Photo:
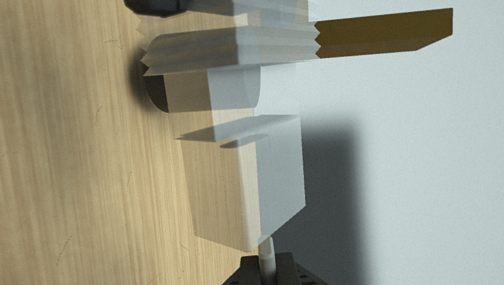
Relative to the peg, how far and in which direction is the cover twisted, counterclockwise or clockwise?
It's twisted 37° clockwise.

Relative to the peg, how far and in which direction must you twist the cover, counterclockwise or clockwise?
Twist it 37° counterclockwise.

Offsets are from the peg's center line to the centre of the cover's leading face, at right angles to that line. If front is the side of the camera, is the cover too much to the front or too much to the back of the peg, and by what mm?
Too much to the front, 19.5 mm.

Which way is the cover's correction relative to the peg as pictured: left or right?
Right

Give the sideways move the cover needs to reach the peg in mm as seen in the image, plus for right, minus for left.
+2.3 mm

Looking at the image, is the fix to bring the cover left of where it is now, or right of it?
The fix is to bring it right.
